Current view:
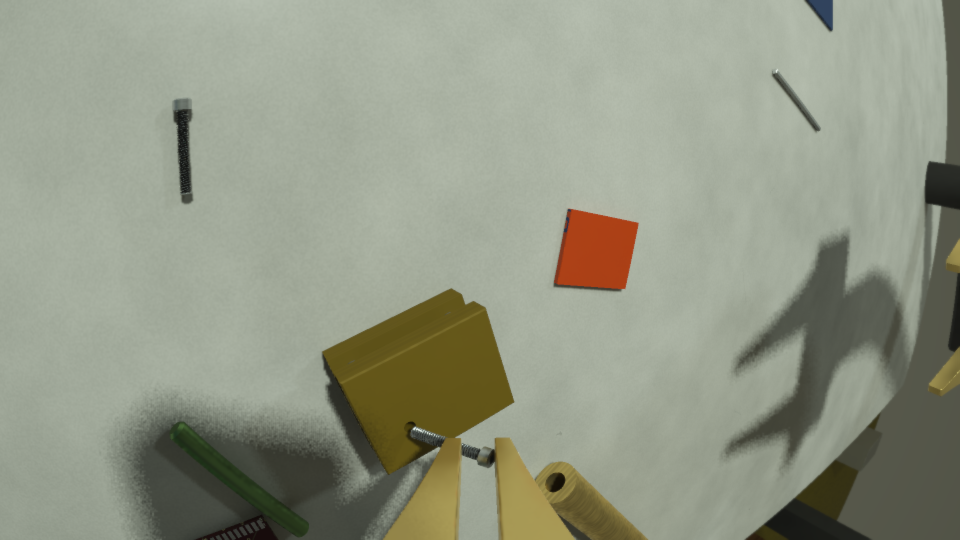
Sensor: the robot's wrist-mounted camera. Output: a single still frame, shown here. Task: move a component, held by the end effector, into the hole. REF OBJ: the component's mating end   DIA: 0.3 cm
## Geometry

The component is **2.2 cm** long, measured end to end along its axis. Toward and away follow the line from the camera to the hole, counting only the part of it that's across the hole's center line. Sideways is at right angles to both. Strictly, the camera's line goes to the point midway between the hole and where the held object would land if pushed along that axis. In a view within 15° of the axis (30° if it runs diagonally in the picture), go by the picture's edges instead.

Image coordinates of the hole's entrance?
[410, 427]

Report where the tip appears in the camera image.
[413, 431]

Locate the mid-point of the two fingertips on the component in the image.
[478, 447]

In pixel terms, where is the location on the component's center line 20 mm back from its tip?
[486, 457]

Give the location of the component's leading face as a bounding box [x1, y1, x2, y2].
[410, 426, 417, 437]

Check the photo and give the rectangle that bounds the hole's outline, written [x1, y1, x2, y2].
[404, 421, 416, 432]

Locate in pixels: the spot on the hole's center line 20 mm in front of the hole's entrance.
[444, 470]

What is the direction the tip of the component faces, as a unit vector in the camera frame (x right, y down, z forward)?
[-0.88, -0.15, 0.45]

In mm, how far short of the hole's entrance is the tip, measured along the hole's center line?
2 mm

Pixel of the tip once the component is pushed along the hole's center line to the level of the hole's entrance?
[410, 427]

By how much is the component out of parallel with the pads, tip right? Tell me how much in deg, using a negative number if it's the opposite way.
-62

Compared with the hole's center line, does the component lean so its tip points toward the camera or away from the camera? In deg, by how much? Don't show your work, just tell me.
toward, 19°

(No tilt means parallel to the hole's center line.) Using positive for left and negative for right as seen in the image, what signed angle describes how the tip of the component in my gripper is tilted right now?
28°

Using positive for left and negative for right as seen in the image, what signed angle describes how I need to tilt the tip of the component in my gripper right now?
-28°
